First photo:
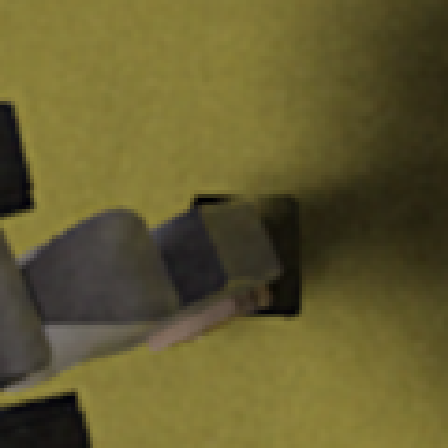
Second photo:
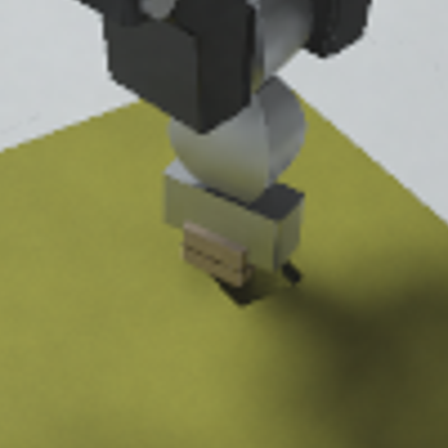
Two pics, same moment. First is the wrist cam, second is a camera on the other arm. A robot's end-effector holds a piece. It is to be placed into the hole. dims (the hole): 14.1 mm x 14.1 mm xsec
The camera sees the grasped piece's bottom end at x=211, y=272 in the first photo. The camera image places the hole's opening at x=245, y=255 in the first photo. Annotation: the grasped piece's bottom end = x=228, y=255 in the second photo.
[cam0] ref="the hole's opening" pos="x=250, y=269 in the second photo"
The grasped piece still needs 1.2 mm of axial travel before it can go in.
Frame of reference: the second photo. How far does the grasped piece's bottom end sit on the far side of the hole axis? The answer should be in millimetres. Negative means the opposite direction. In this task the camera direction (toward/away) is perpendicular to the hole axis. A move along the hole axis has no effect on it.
2.0
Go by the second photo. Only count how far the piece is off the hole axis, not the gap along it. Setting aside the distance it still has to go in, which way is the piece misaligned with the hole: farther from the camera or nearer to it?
Farther
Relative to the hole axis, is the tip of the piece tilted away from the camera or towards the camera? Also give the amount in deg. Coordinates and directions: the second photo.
Towards, 1°
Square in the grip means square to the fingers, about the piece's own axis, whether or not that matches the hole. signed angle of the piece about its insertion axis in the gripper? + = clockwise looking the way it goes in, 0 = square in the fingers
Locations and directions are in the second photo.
-11°
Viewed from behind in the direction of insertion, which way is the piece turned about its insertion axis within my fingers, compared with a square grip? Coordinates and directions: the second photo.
Anticlockwise
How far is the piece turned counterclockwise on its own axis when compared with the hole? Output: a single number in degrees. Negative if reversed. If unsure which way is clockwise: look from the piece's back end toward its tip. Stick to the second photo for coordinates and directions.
25
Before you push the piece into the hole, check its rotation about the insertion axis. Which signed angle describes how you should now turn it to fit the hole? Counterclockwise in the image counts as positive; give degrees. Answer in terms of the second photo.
-25°
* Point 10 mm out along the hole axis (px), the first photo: x=200, y=265
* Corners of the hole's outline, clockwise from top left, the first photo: x=190, y=193, x=298, y=193, x=303, y=319, x=195, y=314
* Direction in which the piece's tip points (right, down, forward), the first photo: [0.52, -0.06, 0.85]
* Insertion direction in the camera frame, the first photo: [0.52, -0.08, 0.85]
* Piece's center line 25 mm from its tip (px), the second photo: x=236, y=144
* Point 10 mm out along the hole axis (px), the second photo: x=252, y=227
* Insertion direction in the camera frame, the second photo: [0.03, 0.71, 0.71]
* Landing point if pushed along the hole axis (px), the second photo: x=228, y=259
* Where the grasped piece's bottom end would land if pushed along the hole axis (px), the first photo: x=216, y=271
